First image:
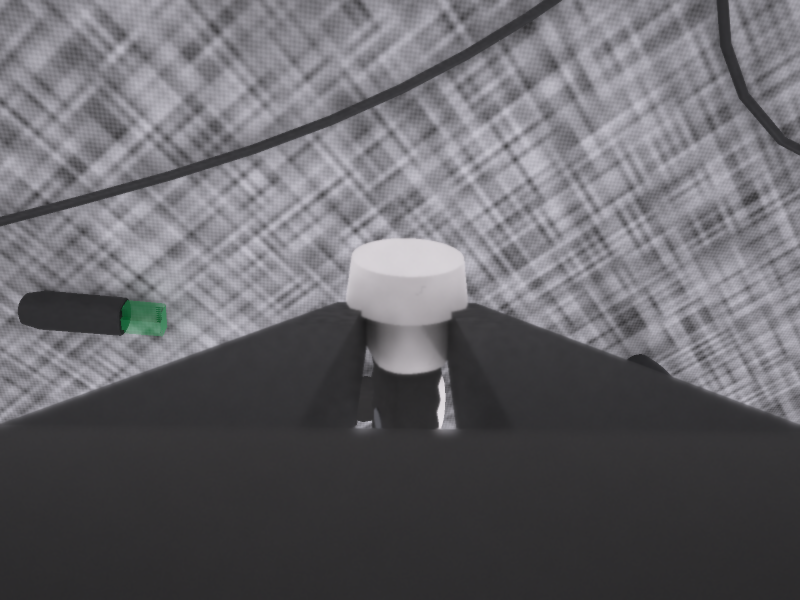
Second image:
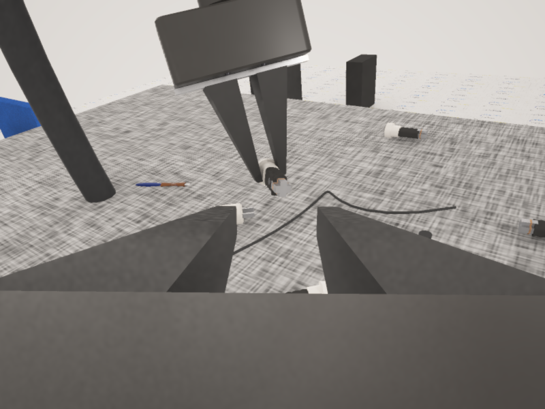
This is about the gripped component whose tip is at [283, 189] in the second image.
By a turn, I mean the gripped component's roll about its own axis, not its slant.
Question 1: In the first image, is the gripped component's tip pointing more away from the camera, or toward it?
Away
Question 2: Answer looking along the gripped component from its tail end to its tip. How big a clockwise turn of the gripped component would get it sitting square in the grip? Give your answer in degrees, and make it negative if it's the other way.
+18
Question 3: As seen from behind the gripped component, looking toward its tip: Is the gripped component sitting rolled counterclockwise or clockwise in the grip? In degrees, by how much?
Counterclockwise, 18 deg
